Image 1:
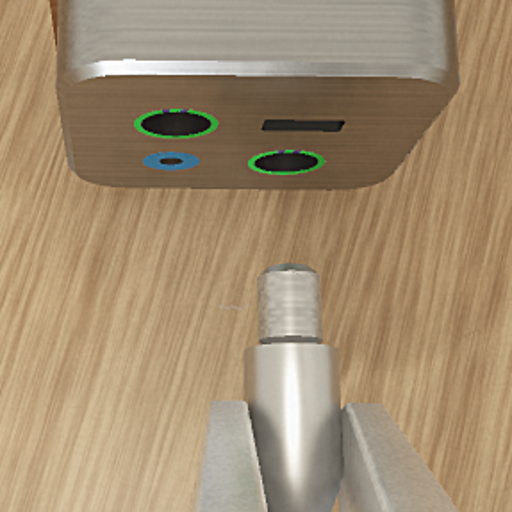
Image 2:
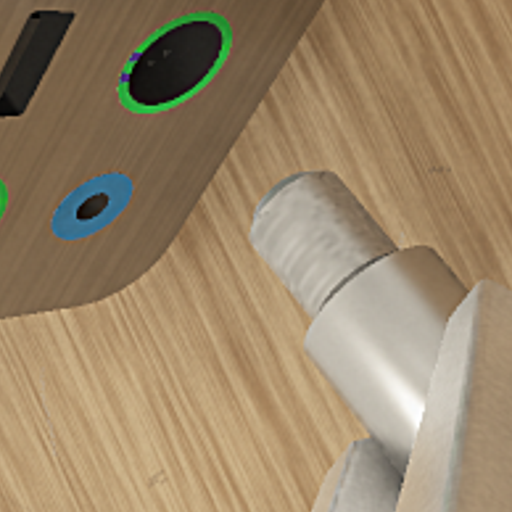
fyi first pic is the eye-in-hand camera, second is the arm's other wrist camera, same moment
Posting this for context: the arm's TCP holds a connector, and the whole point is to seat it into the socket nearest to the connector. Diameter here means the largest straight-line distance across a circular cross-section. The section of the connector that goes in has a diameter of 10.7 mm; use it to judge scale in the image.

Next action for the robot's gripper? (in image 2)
It's lined up and straight, so guide it straight in.
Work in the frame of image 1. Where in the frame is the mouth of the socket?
(286, 162)
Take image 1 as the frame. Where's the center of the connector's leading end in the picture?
(288, 268)
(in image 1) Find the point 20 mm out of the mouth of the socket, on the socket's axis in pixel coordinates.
(288, 275)
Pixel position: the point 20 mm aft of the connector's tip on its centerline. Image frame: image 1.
(291, 386)
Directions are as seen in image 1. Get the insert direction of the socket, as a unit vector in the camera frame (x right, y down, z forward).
[0.02, -0.97, 0.24]
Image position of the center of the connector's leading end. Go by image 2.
(285, 199)
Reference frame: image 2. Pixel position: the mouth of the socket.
(175, 63)
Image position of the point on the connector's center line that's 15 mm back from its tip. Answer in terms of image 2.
(378, 312)
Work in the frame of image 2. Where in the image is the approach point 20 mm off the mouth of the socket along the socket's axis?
(292, 207)
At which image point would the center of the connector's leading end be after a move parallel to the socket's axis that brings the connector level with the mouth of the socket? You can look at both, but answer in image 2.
(175, 63)
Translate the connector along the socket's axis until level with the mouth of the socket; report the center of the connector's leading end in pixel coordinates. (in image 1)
(286, 162)
